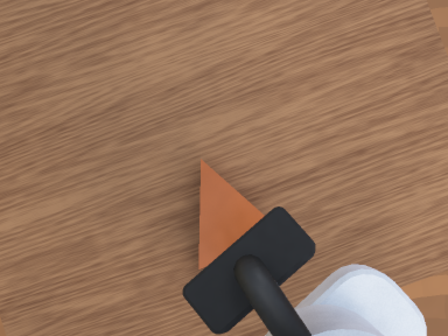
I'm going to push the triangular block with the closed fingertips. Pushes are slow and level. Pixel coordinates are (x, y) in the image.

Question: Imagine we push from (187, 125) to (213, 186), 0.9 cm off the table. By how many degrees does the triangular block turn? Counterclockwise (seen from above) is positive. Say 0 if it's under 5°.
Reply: 0
